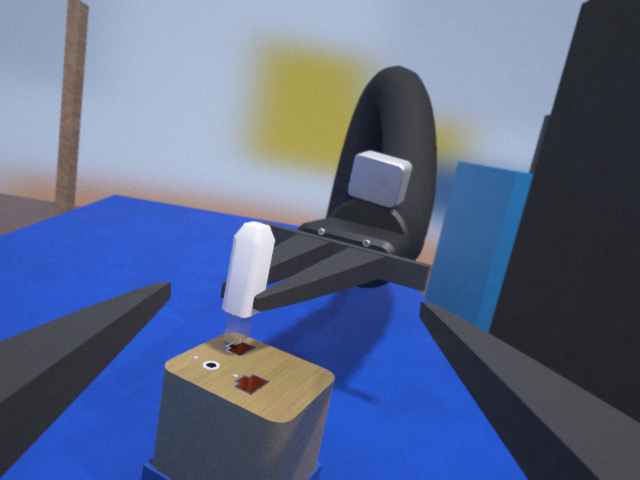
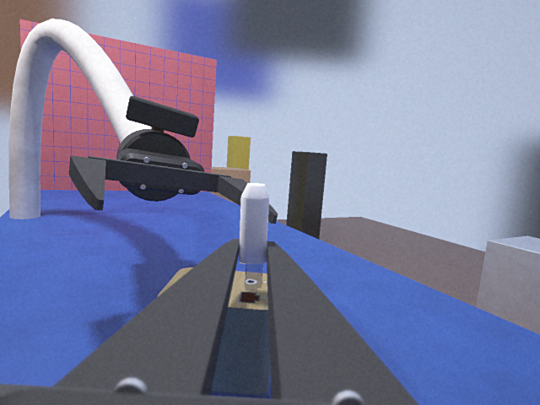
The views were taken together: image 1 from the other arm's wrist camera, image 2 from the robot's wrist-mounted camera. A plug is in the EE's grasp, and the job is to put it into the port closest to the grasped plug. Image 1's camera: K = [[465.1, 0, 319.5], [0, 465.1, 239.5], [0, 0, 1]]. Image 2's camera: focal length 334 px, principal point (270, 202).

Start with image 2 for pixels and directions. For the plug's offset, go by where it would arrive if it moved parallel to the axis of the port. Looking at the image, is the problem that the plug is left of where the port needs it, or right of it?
It's right of it.
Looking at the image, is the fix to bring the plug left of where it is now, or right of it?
The fix is to bring it left.
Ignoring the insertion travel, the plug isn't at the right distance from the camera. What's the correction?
Bring it closer to the camera.
